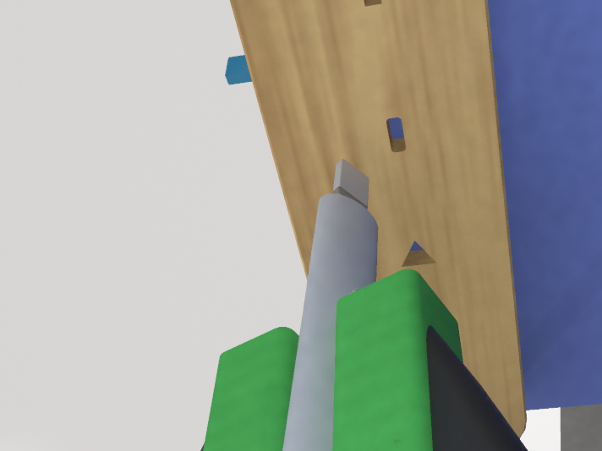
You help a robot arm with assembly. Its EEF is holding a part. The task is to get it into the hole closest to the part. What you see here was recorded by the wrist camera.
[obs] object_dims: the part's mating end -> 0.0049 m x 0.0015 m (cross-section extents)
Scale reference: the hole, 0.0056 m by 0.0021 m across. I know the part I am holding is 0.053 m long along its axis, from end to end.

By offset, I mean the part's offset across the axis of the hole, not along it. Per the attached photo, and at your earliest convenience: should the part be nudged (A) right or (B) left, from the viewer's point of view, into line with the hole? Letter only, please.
A
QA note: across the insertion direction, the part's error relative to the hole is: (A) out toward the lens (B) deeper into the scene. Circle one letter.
B
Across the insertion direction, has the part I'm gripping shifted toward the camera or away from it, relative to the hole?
It has shifted away from the camera.
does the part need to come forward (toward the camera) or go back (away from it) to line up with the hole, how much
forward, 1.4 mm
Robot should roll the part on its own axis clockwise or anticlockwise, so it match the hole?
clockwise
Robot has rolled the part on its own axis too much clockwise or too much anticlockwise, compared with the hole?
anticlockwise
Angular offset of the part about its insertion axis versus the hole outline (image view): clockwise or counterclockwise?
counterclockwise
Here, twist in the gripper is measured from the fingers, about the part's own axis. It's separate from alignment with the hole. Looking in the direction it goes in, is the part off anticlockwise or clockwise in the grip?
anticlockwise
